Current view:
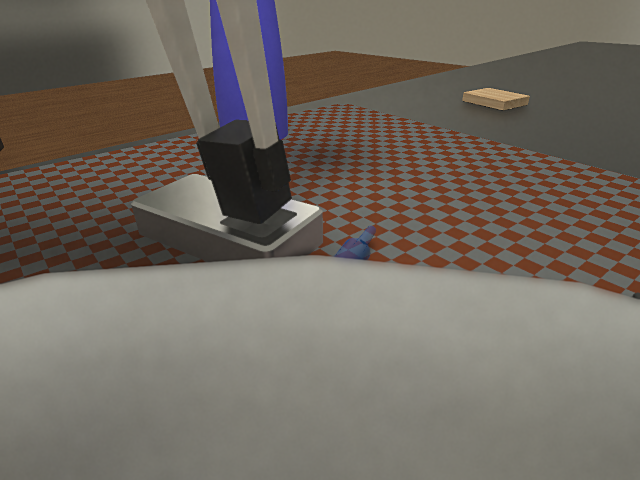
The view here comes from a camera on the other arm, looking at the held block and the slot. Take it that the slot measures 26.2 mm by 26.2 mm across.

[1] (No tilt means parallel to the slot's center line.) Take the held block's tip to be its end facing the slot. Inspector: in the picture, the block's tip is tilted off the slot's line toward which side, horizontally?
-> Right
